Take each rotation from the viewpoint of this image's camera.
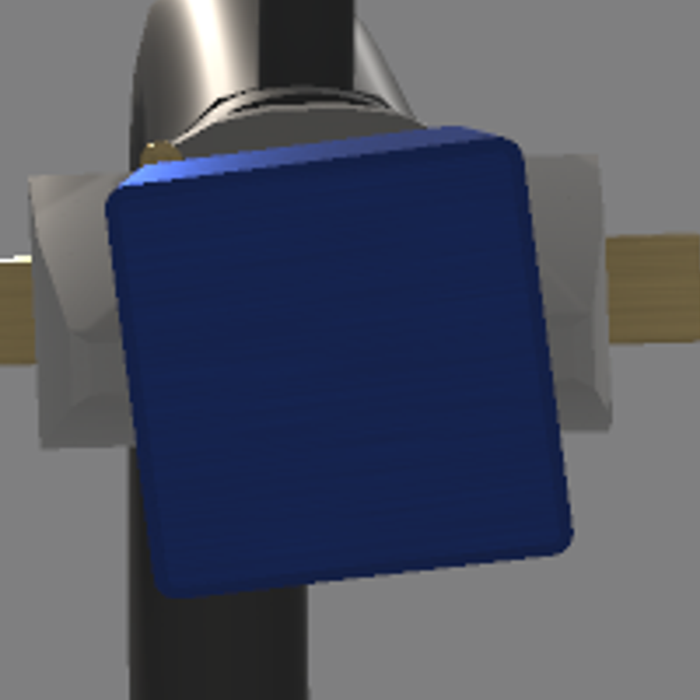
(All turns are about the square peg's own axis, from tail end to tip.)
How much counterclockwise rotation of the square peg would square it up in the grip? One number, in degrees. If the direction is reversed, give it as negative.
-5

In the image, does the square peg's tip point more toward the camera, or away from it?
toward
